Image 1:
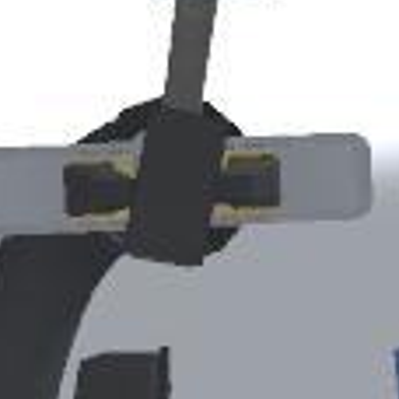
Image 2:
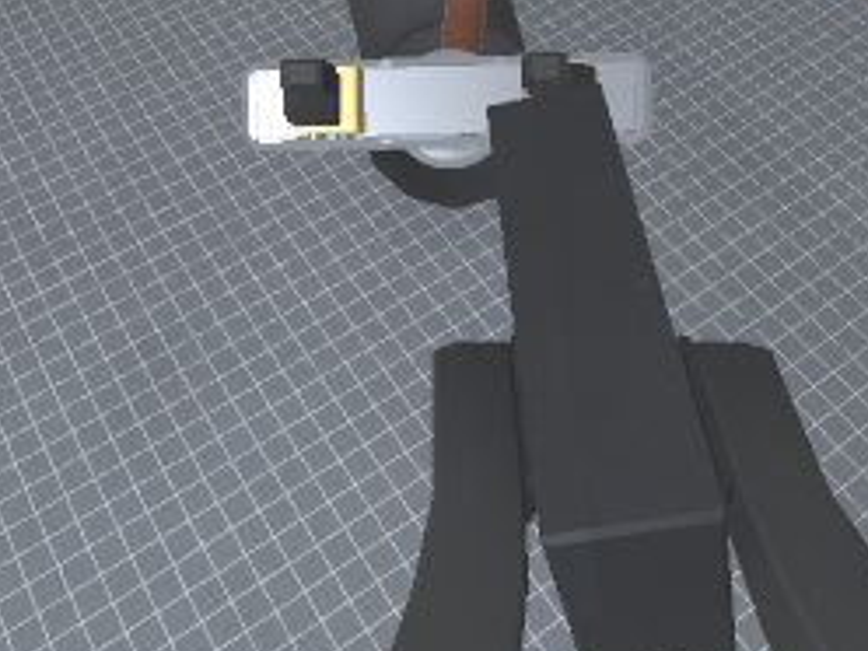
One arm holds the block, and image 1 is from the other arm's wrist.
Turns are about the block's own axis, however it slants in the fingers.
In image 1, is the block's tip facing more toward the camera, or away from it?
Toward

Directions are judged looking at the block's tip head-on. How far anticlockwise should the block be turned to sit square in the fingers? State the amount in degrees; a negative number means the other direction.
14

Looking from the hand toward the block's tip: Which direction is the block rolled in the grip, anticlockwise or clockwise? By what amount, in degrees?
Anticlockwise, 14°

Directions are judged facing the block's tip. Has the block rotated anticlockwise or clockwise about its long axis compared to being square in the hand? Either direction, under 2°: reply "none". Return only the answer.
Clockwise

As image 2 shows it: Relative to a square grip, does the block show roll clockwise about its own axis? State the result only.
No
